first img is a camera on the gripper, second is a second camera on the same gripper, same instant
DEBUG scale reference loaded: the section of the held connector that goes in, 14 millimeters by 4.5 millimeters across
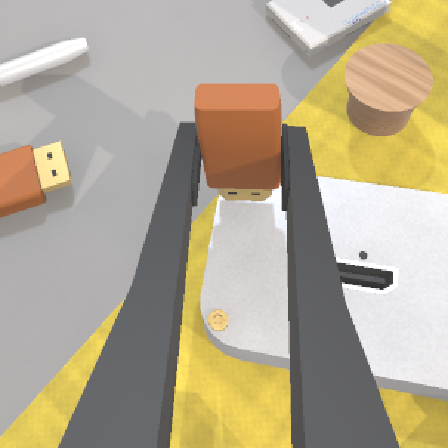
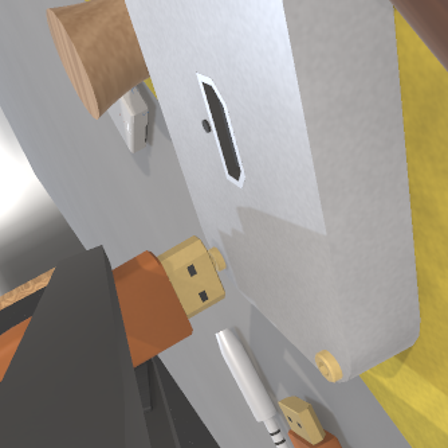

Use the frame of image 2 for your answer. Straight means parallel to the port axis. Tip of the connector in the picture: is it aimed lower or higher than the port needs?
higher
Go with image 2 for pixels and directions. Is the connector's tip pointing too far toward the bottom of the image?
No
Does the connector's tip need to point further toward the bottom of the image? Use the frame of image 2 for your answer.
Yes
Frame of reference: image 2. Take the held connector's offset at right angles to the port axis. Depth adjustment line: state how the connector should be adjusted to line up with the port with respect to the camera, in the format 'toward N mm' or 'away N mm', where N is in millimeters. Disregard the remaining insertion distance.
toward 30.2 mm
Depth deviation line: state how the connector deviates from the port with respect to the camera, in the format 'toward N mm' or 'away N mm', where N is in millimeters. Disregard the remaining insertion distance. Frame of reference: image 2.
away 30.2 mm
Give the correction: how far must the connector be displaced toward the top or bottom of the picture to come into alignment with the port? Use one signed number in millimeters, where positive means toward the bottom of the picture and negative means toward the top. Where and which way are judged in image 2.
-18.1 mm
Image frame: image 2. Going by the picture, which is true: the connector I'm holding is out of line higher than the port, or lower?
lower
